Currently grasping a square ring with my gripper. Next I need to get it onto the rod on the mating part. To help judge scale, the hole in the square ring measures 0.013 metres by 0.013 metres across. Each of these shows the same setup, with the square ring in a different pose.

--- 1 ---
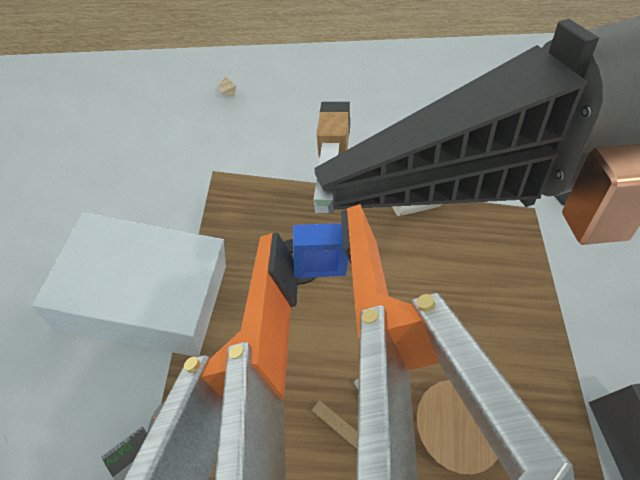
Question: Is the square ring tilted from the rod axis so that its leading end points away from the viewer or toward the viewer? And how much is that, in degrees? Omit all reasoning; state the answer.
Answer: 0.1 degrees toward
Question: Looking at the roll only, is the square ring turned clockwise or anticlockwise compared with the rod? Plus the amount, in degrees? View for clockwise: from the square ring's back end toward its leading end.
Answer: 6.6 degrees clockwise
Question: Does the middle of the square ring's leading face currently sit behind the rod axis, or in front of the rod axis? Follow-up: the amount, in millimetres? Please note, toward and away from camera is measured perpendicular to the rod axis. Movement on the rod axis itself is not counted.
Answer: 1 mm behind
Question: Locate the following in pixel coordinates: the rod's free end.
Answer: (323, 209)

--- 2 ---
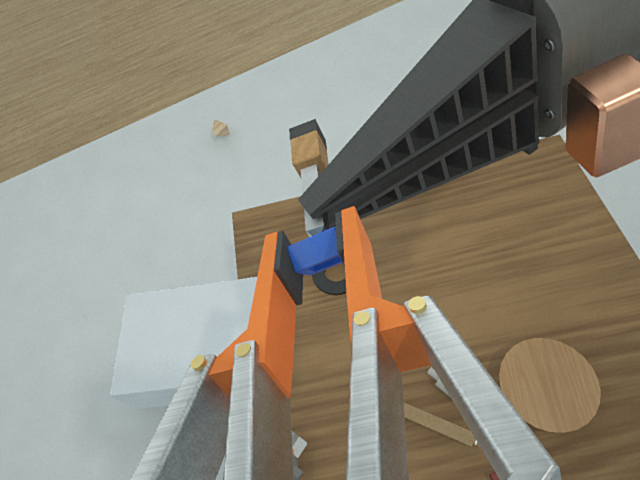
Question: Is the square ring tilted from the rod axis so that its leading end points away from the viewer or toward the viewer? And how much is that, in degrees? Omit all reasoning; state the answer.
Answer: 25.8 degrees toward
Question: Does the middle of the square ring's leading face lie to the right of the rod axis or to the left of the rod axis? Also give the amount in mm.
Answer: 0 mm
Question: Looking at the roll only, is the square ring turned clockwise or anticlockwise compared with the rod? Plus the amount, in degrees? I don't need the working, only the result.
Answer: 0.0 degrees
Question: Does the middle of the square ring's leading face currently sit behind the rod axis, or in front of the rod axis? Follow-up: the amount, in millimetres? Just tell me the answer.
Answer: 5 mm in front
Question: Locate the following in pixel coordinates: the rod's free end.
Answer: (318, 237)

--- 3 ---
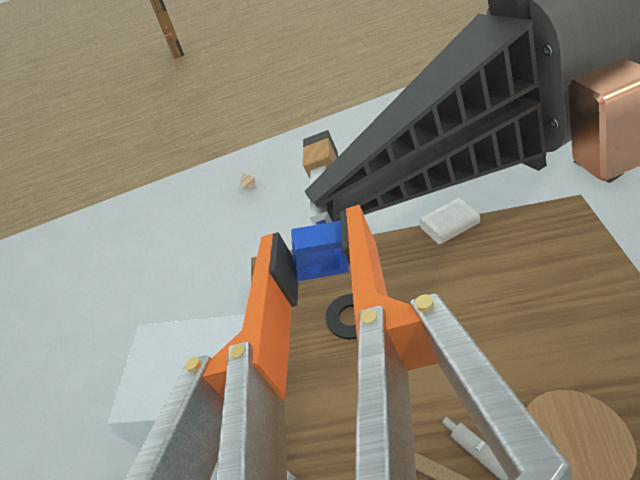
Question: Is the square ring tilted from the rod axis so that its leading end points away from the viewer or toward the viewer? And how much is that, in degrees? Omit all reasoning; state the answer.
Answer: 10.9 degrees toward
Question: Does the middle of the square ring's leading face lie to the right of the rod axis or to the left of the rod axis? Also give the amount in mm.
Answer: 2 mm left
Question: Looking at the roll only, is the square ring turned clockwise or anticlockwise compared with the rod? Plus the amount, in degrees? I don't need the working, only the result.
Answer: 21.3 degrees clockwise
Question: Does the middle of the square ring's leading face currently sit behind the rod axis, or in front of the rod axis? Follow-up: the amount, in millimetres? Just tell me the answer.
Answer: 1 mm in front
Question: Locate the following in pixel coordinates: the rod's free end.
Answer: (321, 224)

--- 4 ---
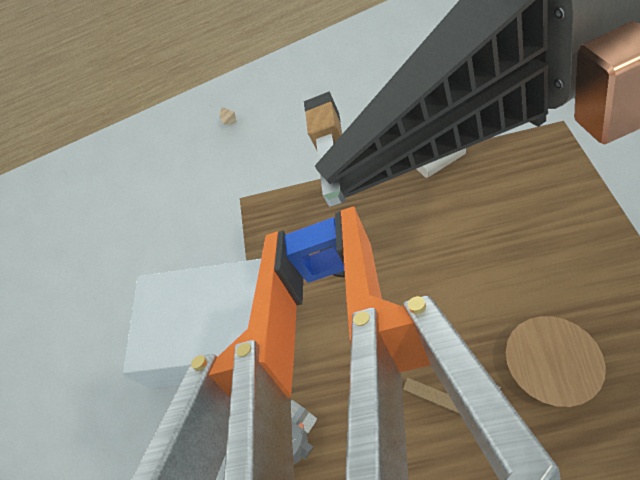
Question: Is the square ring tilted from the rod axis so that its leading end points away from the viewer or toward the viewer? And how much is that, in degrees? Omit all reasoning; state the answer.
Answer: 0.7 degrees away
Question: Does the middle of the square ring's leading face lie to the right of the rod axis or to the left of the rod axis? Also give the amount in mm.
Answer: 8 mm left
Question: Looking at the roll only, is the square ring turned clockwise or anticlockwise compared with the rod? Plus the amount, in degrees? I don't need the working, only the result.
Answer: 0.0 degrees
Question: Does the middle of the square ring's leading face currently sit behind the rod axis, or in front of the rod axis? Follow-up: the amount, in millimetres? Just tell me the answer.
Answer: 1 mm in front
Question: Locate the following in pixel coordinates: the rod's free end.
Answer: (335, 201)

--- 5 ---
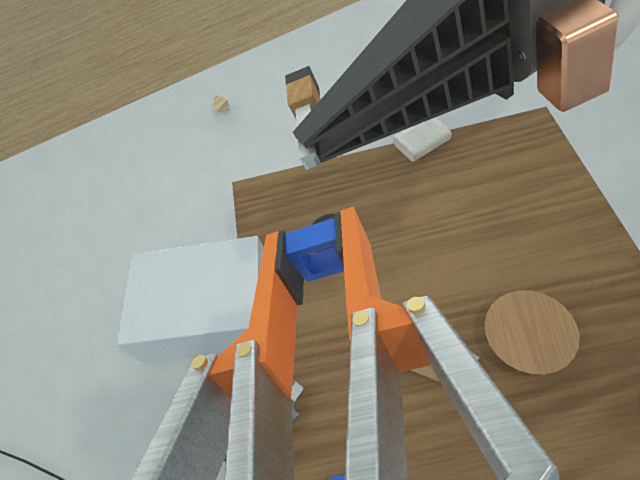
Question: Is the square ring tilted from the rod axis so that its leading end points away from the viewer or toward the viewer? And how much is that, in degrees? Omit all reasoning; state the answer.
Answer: 0.0 degrees
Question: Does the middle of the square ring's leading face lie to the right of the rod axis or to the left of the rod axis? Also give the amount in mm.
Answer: 0 mm
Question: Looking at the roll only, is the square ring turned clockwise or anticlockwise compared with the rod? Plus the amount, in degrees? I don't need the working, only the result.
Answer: 0.0 degrees
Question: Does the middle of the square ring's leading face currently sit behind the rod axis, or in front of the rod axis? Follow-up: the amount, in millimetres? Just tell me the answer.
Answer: 0 mm
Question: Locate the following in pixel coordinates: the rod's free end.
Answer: (311, 164)

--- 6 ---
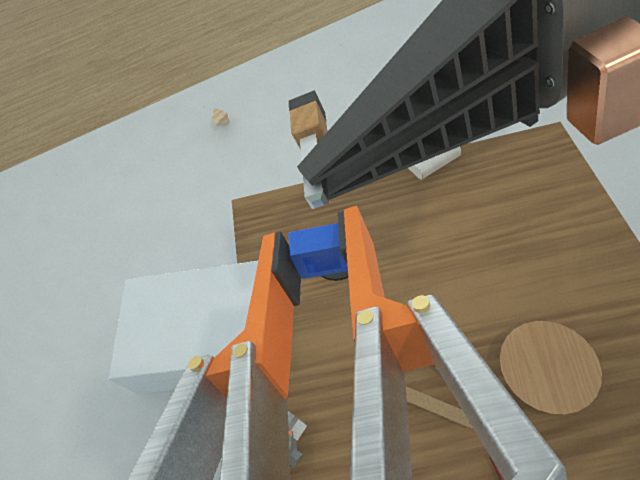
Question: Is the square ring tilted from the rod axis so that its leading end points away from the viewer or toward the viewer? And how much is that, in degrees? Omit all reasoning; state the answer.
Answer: 8.2 degrees toward
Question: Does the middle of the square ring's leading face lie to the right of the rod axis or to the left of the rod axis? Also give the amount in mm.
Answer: 1 mm left
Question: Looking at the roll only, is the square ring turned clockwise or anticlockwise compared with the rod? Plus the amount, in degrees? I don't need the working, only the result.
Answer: 10.5 degrees clockwise
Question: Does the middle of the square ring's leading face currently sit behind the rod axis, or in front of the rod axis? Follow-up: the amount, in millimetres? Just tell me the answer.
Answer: 4 mm behind
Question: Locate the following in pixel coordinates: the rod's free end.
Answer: (317, 203)

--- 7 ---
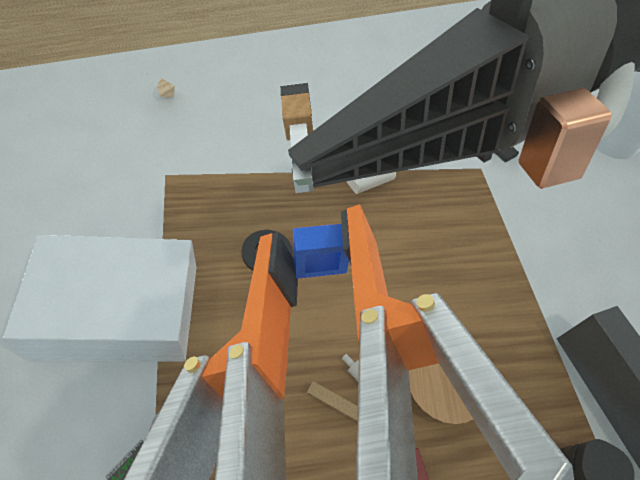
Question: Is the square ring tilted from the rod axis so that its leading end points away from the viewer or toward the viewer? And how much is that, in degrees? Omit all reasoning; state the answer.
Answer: 5.3 degrees toward
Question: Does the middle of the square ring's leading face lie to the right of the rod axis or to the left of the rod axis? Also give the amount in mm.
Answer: 4 mm right
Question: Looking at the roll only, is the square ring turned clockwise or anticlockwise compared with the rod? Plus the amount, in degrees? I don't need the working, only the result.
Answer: 7.0 degrees clockwise
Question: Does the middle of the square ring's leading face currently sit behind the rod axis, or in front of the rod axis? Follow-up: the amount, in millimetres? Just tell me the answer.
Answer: 3 mm behind
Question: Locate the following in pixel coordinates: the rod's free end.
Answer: (303, 188)

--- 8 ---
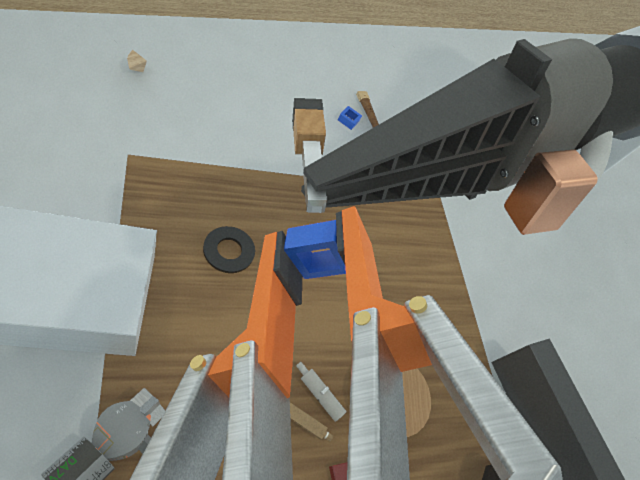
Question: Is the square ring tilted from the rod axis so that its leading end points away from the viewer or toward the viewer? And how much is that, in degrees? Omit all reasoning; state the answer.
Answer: 1.7 degrees away
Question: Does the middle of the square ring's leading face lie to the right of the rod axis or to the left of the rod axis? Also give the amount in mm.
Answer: 1 mm right
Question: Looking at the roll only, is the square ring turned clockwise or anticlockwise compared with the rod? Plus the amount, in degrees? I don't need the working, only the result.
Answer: 28.0 degrees anticlockwise
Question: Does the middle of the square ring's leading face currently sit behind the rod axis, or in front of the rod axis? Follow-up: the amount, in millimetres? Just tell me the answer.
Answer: 3 mm in front
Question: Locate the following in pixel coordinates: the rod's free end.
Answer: (316, 209)
